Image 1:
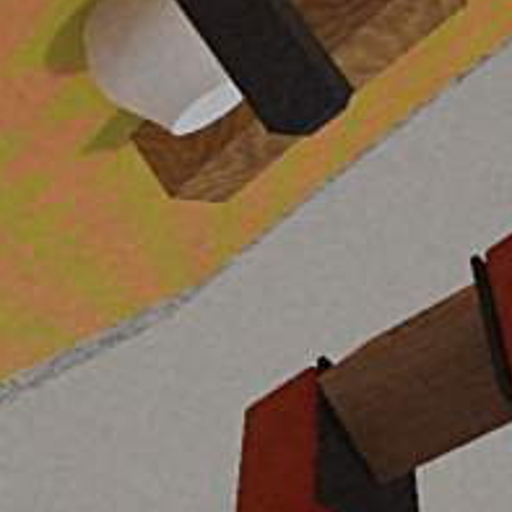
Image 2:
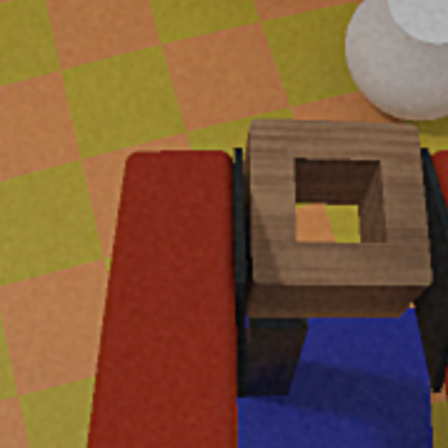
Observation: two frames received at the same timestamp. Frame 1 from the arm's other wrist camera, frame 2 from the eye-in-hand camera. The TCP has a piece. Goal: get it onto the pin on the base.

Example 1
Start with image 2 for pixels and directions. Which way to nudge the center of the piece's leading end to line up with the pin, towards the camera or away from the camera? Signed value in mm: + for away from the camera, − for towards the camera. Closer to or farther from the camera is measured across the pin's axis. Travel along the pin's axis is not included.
-1.1
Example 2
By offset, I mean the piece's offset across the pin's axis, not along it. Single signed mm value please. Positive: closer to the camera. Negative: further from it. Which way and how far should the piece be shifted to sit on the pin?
1.1
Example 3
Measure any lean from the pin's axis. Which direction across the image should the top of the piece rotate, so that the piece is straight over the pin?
Left
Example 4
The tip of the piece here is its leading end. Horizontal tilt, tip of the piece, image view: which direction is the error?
Left
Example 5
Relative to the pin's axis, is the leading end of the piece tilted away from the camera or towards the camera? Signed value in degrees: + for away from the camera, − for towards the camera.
-1
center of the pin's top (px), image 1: [320, 122]
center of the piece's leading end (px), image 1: [413, 320]
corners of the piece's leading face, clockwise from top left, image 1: [313, 380], [366, 341], [501, 267], [472, 294]
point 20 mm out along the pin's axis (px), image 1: [412, 256]
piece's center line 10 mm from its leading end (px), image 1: [452, 390]
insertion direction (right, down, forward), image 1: [-0.56, -0.82, -0.10]
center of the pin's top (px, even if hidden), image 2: [279, 297]
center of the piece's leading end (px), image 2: [320, 241]
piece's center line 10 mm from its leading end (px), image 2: [333, 214]
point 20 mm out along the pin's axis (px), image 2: [285, 258]
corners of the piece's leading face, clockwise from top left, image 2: [240, 167], [392, 171], [403, 318], [243, 317]
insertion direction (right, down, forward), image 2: [-0.01, 0.29, 0.96]
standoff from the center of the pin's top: 26.6 mm
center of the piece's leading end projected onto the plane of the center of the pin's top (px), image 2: [306, 297]
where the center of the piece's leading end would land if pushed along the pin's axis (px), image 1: [293, 143]
